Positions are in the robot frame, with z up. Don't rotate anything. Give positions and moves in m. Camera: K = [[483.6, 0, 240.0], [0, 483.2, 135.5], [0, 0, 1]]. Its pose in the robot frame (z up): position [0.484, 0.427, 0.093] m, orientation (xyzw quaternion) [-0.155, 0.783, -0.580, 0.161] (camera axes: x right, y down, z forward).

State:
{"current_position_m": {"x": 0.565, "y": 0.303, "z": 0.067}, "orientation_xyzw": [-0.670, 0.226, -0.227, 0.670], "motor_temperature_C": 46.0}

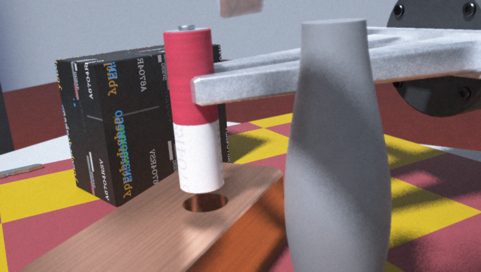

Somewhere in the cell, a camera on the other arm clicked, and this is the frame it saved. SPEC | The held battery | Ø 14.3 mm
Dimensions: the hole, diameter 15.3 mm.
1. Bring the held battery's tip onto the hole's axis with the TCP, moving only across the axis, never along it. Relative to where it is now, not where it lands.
{"x": 0.000, "y": 0.000, "z": 0.000}
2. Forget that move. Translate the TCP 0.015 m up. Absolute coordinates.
{"x": 0.565, "y": 0.303, "z": 0.082}
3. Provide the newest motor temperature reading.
46.0 C
